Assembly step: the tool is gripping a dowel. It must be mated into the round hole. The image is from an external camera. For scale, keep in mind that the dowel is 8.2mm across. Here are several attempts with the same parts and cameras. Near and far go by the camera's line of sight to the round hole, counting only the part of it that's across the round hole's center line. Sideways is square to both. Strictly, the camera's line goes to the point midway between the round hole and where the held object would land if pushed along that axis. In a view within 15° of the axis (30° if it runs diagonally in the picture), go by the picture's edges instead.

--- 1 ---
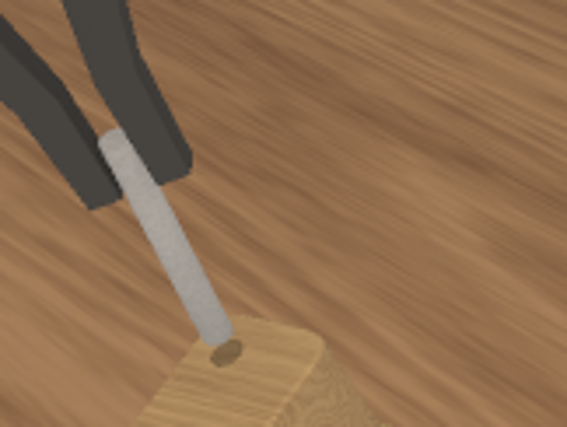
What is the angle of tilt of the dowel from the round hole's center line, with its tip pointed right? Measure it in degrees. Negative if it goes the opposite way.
-6.8
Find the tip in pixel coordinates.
[217, 334]
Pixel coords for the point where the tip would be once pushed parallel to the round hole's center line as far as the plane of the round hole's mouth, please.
[231, 352]

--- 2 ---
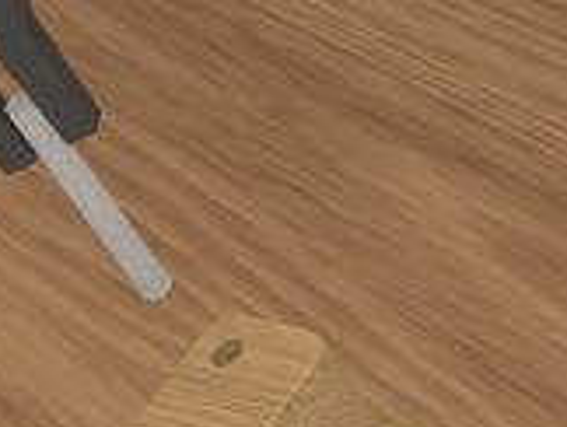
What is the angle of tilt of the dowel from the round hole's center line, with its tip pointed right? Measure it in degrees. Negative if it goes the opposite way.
-0.1
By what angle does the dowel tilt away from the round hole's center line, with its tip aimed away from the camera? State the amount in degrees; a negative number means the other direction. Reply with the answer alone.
0.2
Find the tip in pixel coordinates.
[157, 288]
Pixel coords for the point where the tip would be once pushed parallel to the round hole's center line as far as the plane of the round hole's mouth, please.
[179, 317]

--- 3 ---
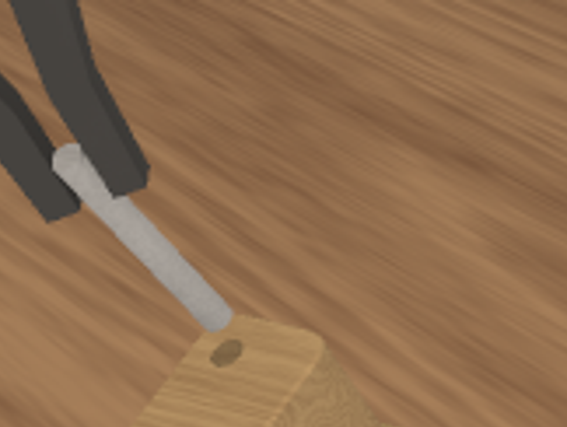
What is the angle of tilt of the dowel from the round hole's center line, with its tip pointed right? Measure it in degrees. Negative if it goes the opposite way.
6.0
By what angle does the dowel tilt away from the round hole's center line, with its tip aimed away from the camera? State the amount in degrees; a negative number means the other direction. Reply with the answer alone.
4.2
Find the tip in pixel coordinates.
[218, 318]
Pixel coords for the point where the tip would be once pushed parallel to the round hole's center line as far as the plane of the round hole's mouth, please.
[240, 349]

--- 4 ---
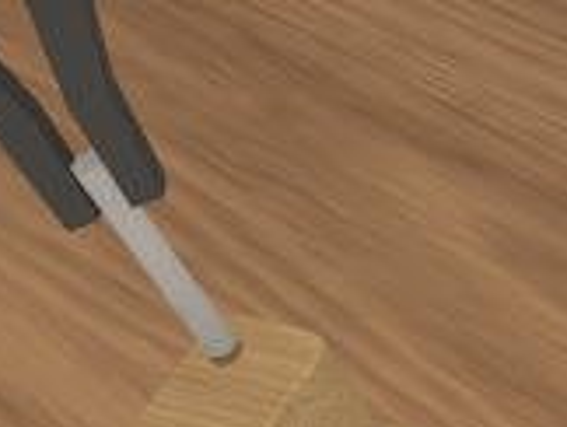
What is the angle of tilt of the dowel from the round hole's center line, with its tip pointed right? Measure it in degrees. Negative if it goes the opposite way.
0.0
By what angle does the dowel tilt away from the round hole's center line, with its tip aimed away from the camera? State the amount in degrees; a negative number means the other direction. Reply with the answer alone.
0.0
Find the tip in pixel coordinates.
[221, 345]
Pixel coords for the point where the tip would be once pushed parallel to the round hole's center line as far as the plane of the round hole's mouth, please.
[226, 353]

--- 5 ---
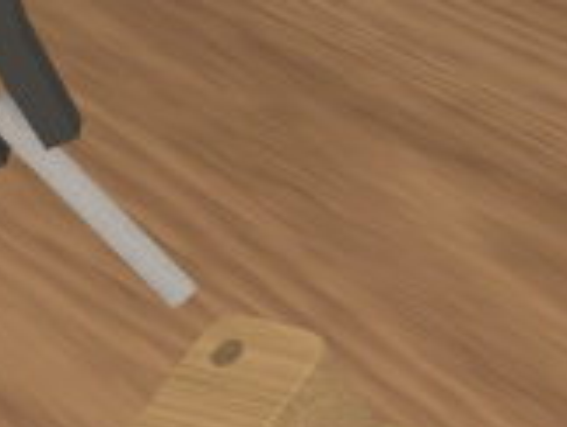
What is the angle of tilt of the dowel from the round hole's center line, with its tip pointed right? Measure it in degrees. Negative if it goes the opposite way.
8.7
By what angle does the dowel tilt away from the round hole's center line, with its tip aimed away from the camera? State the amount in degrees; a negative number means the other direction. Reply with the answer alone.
-16.8
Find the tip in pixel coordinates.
[183, 295]
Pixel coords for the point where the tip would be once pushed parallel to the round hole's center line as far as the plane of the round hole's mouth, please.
[225, 353]

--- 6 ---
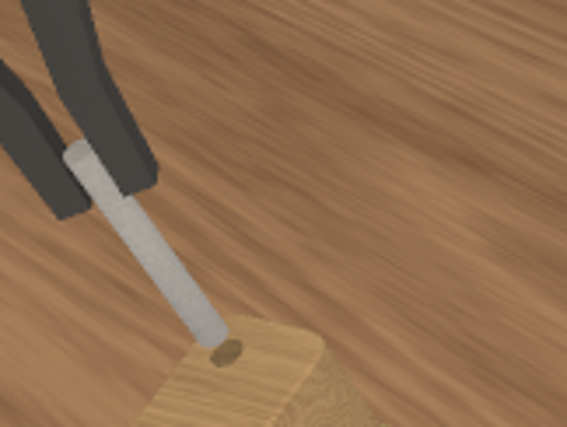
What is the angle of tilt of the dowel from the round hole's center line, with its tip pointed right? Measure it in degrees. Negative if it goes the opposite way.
0.0
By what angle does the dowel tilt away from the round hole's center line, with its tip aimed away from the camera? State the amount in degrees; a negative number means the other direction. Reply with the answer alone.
0.0
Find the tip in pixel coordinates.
[214, 335]
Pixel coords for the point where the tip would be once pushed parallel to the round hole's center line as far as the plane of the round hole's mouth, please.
[226, 353]

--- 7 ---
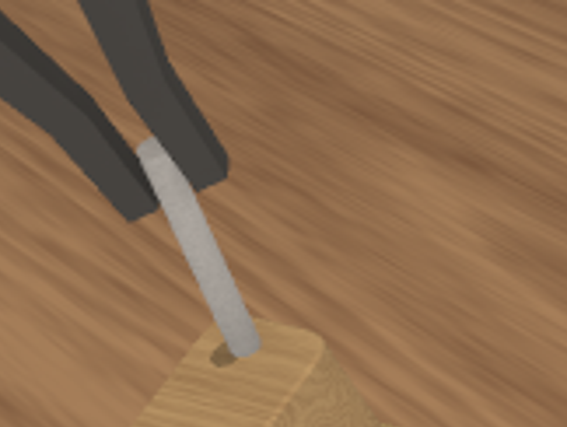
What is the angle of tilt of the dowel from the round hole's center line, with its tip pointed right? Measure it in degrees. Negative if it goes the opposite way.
-8.8
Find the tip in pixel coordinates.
[245, 346]
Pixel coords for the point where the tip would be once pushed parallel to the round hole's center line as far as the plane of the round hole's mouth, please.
[247, 348]
